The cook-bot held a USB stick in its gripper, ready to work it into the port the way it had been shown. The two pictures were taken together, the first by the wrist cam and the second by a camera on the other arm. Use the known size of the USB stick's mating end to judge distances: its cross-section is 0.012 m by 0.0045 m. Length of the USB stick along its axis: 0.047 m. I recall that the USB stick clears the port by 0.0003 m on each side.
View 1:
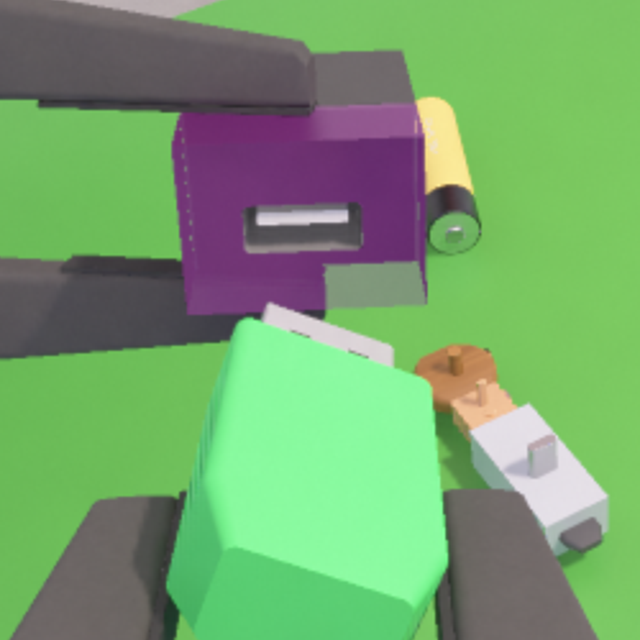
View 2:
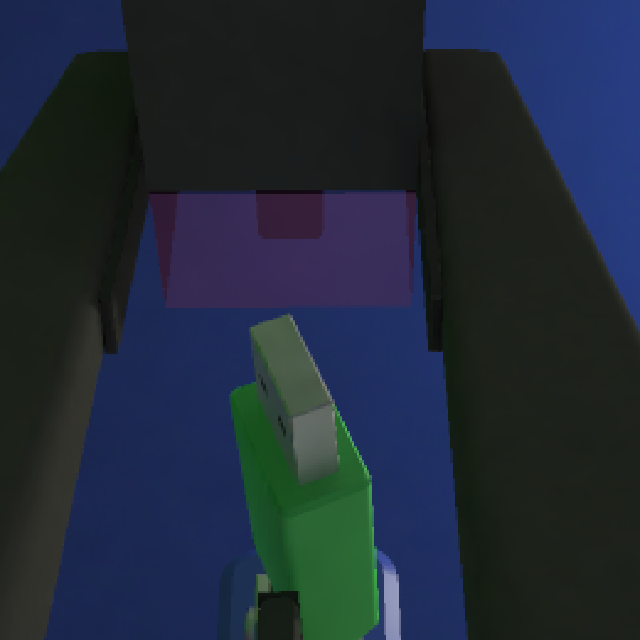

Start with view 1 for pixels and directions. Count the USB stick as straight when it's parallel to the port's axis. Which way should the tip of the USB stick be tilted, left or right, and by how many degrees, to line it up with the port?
Left, 2 degrees
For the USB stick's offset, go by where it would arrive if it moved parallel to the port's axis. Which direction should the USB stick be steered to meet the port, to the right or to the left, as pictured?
It should be steered to the left.
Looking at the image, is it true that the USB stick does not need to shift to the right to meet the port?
Yes
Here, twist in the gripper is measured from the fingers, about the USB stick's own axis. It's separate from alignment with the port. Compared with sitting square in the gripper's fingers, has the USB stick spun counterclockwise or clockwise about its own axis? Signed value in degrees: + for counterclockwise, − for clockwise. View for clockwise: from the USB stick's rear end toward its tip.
-21
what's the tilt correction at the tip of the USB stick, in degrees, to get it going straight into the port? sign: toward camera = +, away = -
+2°
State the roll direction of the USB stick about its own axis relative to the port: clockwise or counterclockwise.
clockwise
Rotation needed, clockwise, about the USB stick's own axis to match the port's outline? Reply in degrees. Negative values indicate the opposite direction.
-22
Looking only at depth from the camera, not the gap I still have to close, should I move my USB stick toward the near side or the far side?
Toward the near side.
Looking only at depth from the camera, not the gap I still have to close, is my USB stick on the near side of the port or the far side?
It's on the far side.
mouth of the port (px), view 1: (303, 228)
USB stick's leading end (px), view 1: (322, 345)
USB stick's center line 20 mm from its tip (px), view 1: (316, 439)
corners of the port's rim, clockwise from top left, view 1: (241, 207), (361, 202), (363, 248), (245, 253)
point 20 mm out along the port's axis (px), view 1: (303, 299)
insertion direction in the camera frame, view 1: [-0.06, -0.50, 0.87]
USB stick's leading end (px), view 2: (289, 362)
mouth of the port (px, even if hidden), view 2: (292, 179)
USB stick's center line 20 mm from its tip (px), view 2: (302, 477)
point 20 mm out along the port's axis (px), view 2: (298, 324)
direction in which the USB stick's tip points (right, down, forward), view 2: [-0.03, -0.74, -0.67]
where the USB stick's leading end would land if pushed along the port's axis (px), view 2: (279, 165)
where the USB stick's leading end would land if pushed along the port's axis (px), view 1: (318, 237)
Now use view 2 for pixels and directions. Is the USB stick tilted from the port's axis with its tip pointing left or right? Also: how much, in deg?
2 deg left
